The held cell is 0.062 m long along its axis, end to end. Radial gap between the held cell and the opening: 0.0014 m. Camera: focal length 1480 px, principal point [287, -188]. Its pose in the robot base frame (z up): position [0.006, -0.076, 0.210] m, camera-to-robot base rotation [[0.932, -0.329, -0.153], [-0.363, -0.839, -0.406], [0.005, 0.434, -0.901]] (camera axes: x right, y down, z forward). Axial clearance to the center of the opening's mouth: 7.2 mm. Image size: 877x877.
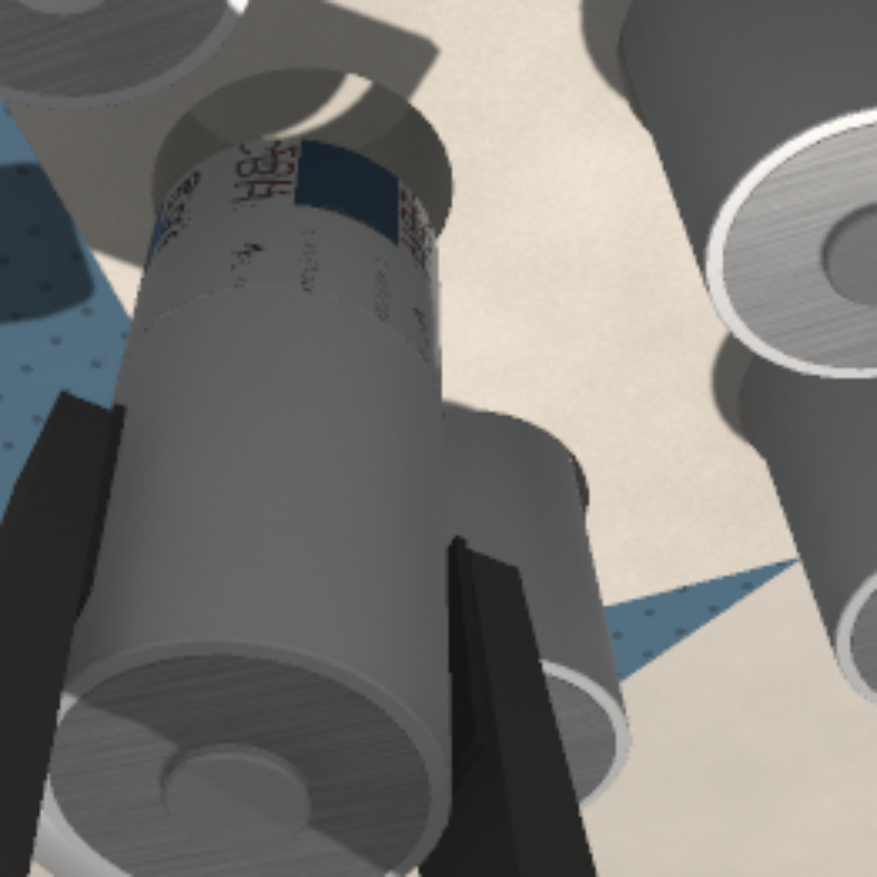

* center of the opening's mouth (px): [302, 192]
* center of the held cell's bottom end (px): [294, 254]
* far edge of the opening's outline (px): [304, 306]
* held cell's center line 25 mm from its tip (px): [276, 424]
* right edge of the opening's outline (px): [453, 190]
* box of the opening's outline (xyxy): [151, 68, 452, 306]
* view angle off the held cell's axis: 41 degrees
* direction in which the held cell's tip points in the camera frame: [0.08, -0.40, 0.91]
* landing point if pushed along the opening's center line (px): [293, 212]
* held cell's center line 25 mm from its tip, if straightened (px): [296, 431]
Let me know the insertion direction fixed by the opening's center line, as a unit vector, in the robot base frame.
[0.00, 0.00, -1.00]
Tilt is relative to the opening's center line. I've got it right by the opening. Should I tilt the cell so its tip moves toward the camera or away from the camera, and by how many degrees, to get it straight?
Tip toward the camera, 2°
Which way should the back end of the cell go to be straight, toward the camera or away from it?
Away from the camera, by 2°.
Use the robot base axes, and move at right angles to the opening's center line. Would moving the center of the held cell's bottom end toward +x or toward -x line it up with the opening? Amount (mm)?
2 mm +x
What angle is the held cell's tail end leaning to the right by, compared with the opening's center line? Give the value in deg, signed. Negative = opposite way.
-5
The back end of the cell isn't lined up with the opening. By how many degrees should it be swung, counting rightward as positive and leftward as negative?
+5°
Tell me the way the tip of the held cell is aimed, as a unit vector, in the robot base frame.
[0.06, -0.06, -1.00]
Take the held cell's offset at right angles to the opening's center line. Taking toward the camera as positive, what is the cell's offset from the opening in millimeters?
-3 mm
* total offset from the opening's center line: 3 mm
